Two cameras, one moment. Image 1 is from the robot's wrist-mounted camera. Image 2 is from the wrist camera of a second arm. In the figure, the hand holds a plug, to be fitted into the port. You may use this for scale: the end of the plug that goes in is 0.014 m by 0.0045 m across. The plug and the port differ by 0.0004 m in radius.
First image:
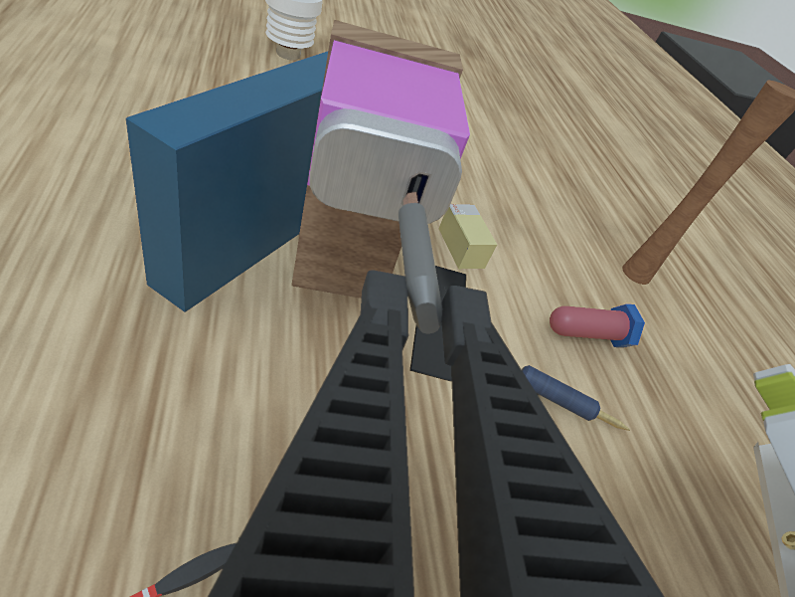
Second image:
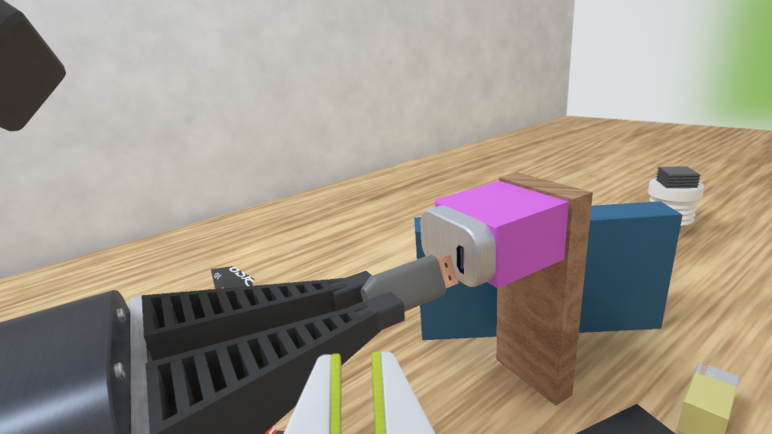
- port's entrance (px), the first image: (414, 192)
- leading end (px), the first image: (412, 210)
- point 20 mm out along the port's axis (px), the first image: (416, 231)
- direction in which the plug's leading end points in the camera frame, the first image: [-0.06, -0.71, 0.70]
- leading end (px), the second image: (452, 269)
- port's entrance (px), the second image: (460, 259)
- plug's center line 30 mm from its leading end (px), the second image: (400, 289)
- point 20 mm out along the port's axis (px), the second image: (425, 272)
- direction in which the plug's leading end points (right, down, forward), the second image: [0.84, -0.24, 0.49]
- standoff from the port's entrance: 5.1 mm
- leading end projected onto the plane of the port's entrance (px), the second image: (460, 265)
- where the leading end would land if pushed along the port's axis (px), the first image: (412, 201)
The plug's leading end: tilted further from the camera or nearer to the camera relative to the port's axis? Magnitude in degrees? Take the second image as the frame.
further, 4°
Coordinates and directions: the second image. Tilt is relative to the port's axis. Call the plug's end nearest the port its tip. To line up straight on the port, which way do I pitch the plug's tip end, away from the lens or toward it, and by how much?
Toward the lens, 4°
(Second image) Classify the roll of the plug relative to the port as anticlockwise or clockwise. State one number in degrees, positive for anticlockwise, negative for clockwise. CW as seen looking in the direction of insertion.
+25
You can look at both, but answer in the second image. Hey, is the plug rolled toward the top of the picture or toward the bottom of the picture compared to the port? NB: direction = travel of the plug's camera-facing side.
up
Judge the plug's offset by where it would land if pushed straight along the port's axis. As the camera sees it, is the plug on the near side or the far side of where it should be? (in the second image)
the far side
